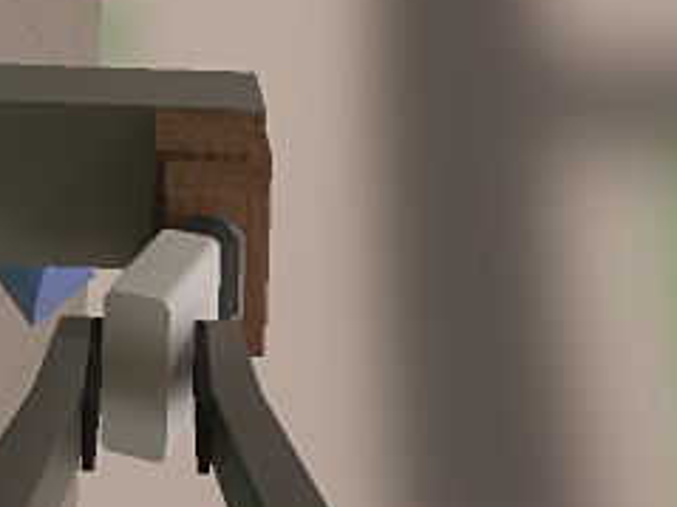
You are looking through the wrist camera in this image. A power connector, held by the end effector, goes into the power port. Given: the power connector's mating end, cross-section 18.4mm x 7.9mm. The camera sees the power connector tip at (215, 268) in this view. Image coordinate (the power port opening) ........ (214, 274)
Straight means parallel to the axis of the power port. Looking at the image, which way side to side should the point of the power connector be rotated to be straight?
Left

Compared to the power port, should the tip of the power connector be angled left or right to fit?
Left.

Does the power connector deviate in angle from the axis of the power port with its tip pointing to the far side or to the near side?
Far side

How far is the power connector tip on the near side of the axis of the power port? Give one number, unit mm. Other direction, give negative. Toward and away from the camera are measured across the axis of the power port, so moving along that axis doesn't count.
1.7
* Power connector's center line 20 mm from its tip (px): (177, 318)
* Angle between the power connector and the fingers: 20.6°
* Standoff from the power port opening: 1.5 mm
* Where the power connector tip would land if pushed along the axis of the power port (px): (215, 265)
